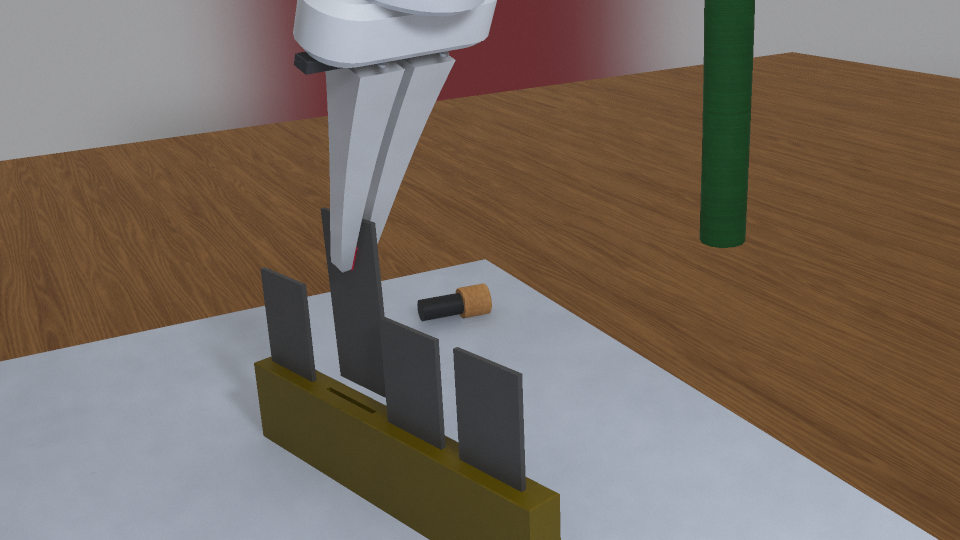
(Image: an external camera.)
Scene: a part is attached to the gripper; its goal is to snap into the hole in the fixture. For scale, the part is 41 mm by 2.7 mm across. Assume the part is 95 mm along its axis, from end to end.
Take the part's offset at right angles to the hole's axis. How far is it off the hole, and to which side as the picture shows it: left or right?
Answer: 9 mm to the right
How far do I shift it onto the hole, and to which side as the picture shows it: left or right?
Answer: 9 mm to the left
